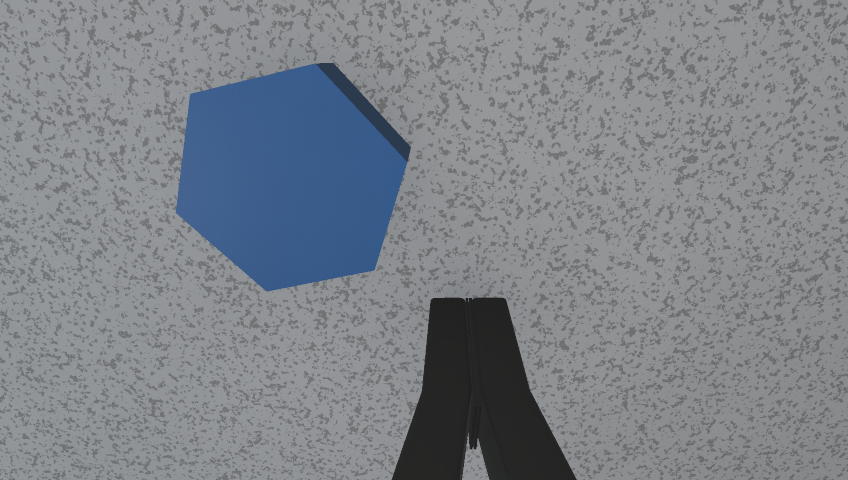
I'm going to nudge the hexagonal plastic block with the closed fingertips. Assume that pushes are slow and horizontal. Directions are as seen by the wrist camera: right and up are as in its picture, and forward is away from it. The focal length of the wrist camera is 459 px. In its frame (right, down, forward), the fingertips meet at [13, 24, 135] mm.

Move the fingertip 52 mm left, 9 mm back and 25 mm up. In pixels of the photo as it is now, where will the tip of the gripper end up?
[282, 236]

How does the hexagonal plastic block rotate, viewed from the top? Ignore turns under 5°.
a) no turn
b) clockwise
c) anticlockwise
b

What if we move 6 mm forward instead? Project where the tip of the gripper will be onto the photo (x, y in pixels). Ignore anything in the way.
[465, 318]

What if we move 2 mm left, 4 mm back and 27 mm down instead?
[461, 417]
